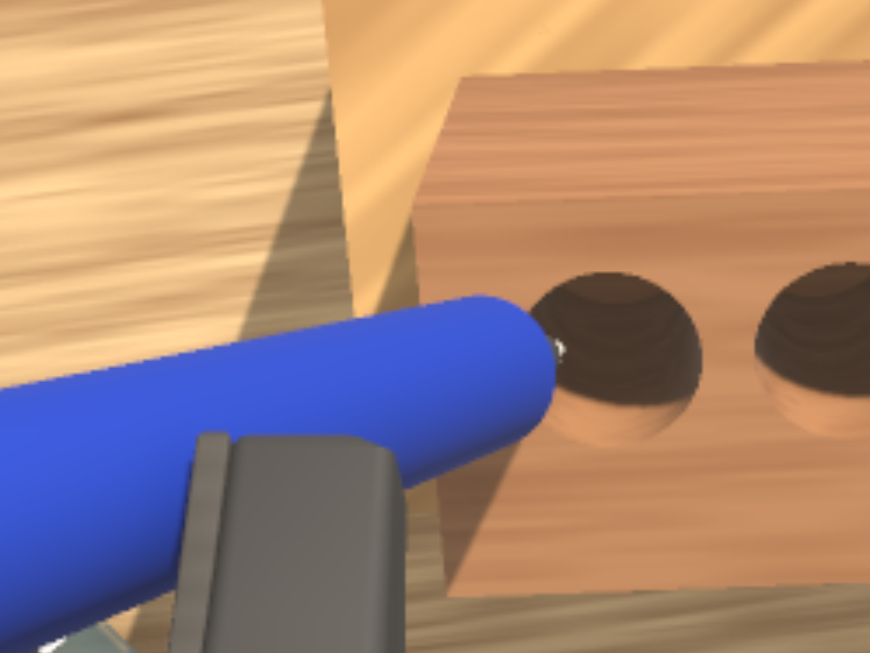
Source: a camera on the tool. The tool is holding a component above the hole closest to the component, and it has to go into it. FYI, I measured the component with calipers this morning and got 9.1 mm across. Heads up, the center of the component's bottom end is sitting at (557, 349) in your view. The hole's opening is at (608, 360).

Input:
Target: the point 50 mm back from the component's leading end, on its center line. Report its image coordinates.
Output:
(189, 464)

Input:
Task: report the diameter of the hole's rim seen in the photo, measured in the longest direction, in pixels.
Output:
188 px

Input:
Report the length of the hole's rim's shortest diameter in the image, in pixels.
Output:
174 px

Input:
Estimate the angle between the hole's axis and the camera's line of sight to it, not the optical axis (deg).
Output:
22°

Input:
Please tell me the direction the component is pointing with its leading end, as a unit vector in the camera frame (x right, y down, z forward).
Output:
[0.26, -0.11, 0.96]

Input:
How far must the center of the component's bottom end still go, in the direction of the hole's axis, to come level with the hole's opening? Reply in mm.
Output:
1 mm

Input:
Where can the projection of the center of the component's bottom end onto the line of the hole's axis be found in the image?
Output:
(608, 368)

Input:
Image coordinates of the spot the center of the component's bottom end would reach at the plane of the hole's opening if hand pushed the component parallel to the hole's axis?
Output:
(558, 341)

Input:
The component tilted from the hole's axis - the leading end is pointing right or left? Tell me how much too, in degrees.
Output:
Right, 16°

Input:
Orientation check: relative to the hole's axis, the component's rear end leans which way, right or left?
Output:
Left

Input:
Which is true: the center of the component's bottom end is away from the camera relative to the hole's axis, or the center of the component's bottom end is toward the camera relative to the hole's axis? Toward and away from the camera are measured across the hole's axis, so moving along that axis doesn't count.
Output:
Toward

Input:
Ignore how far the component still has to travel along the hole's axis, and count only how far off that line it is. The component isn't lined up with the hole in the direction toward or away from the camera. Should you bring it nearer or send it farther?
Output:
Farther

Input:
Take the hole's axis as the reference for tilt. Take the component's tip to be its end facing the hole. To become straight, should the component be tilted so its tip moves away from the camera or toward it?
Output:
It should be tilted so its tip moves toward the camera.

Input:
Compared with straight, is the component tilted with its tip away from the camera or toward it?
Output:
It's tilted with its tip away from the camera.
